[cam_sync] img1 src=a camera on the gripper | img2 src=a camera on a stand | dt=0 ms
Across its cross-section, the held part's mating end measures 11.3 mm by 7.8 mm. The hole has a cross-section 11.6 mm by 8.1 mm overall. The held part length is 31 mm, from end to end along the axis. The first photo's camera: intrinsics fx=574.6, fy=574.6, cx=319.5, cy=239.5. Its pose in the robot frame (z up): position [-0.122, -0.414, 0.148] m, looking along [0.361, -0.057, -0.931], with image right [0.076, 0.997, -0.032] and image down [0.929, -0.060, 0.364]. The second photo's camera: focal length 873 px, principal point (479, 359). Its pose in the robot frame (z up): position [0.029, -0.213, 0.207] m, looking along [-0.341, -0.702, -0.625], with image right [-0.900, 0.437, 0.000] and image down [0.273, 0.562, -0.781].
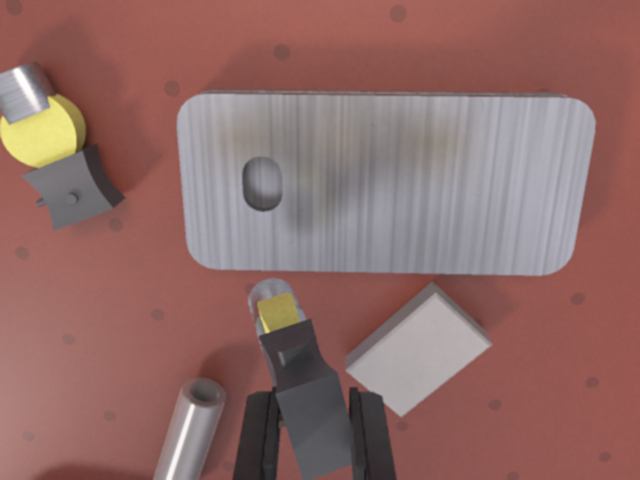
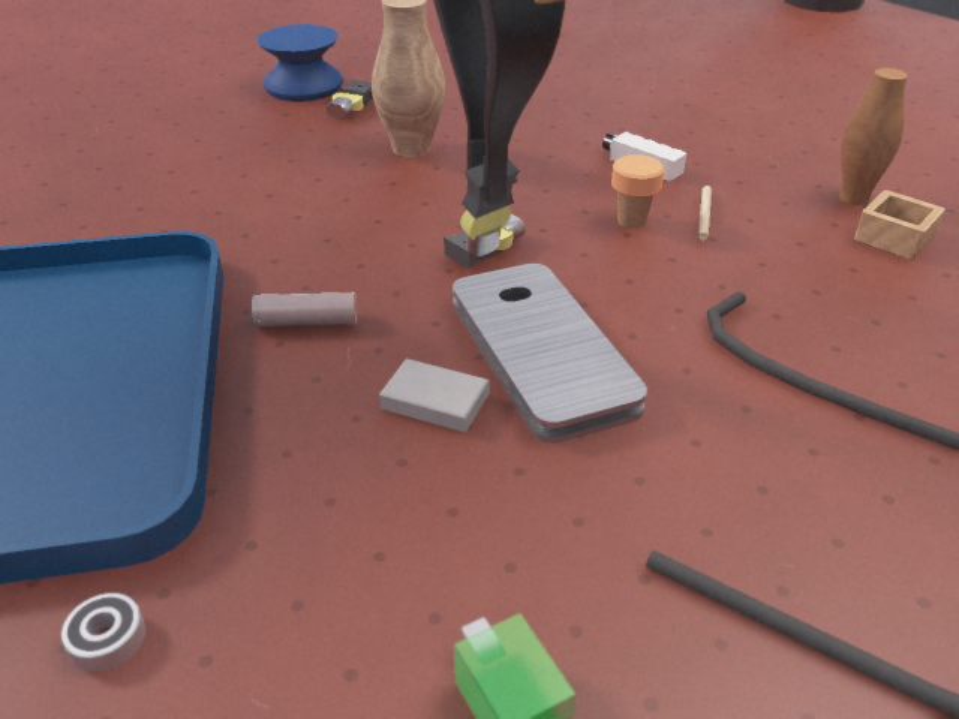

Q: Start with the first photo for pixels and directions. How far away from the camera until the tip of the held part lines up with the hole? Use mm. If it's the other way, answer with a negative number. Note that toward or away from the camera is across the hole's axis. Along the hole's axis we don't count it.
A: -12.0

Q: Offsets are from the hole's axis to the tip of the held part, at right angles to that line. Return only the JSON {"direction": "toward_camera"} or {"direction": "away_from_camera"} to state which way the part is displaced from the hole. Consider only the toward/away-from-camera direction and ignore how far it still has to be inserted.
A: {"direction": "away_from_camera"}

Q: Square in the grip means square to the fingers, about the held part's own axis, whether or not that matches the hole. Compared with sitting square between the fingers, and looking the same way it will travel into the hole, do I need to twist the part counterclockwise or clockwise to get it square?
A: clockwise

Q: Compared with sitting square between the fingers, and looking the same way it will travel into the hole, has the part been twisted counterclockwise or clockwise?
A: counterclockwise

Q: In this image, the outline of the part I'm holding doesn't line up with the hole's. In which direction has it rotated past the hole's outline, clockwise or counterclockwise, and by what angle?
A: Counterclockwise, 13°.

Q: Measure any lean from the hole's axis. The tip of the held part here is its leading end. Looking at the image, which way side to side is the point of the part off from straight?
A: Left
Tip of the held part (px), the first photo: (273, 306)
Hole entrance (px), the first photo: (262, 184)
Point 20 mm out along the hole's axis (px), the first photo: (247, 217)
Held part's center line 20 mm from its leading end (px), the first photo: (299, 375)
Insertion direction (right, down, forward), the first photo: [0.03, -0.36, 0.93]
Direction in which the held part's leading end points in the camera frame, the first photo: [-0.25, -0.37, 0.90]
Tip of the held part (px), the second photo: (482, 245)
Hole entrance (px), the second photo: (515, 294)
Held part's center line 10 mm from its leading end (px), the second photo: (485, 223)
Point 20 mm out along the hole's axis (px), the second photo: (516, 244)
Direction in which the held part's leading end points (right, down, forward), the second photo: [-0.09, 0.58, 0.81]
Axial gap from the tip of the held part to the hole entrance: 25.2 mm
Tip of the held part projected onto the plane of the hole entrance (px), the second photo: (482, 310)
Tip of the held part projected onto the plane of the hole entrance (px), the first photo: (286, 249)

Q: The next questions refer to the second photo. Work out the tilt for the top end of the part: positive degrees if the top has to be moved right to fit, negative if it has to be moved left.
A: -6°

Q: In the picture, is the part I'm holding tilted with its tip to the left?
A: Yes
